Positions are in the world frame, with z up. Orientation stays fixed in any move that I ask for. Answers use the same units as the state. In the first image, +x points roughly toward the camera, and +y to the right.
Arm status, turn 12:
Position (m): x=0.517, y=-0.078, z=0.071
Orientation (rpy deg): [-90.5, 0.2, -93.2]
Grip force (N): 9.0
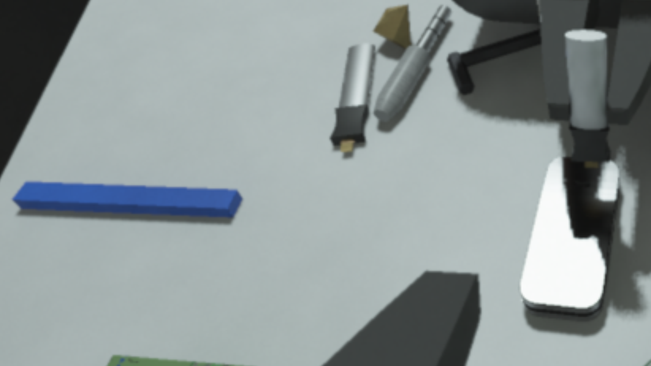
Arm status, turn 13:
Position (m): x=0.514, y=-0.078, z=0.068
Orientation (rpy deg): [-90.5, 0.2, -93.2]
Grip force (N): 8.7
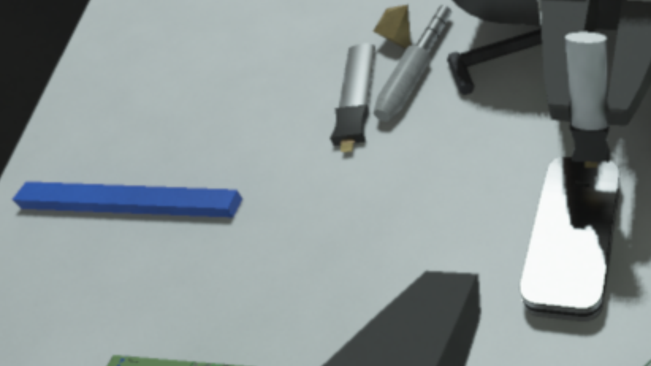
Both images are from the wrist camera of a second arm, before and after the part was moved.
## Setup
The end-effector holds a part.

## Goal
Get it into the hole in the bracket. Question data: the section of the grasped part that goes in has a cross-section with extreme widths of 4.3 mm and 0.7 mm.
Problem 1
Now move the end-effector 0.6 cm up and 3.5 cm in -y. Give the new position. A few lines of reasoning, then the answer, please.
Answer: Now at x=0.514, y=-0.078, z=0.068
Move by x=0.000, y=-0.035, z=0.006
x: 0.514 + 0.000 = 0.514
y: -0.078 - 0.035 = -0.113
z: 0.068 + 0.006 = 0.074
Final answer: x=0.514, y=-0.113, z=0.074

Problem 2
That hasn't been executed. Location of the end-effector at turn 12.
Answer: x=0.517, y=-0.078, z=0.071
